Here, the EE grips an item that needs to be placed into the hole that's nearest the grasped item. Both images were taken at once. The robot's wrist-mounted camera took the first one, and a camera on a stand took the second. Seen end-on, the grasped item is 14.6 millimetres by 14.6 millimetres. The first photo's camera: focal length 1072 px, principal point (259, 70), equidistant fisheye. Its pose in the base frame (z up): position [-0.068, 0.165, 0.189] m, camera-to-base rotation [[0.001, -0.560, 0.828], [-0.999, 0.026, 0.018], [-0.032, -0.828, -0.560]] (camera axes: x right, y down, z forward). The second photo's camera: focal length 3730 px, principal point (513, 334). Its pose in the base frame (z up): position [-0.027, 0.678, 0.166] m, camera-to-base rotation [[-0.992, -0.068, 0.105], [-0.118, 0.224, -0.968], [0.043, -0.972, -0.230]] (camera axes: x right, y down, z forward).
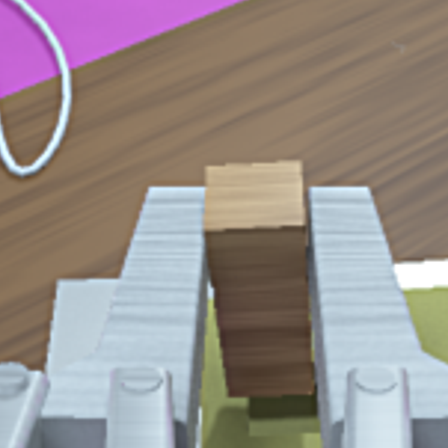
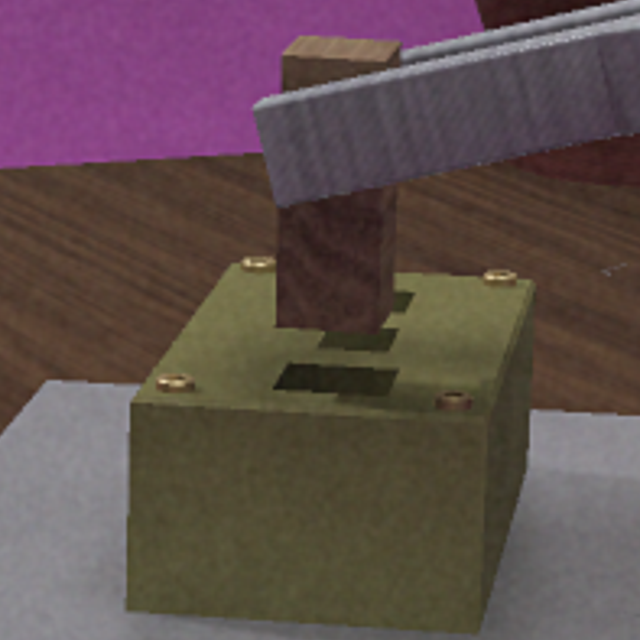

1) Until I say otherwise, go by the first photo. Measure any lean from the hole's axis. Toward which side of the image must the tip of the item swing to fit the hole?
Left
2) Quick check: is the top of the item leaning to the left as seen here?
Yes.
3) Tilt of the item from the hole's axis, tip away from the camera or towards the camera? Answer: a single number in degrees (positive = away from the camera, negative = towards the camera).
0
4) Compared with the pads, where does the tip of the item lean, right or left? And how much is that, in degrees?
4 degrees right
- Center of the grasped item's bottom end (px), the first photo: (270, 363)
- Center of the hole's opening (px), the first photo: (292, 397)
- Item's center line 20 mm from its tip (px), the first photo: (262, 283)
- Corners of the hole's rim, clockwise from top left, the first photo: (245, 365), (334, 361), (342, 431), (248, 436)
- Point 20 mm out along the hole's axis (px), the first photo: (291, 323)
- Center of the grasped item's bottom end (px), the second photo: (335, 317)
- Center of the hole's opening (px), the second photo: (336, 379)
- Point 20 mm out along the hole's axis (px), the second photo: (341, 243)
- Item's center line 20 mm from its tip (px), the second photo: (338, 180)
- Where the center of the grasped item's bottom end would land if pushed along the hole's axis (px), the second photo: (332, 385)
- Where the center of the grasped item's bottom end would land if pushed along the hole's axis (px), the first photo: (271, 398)
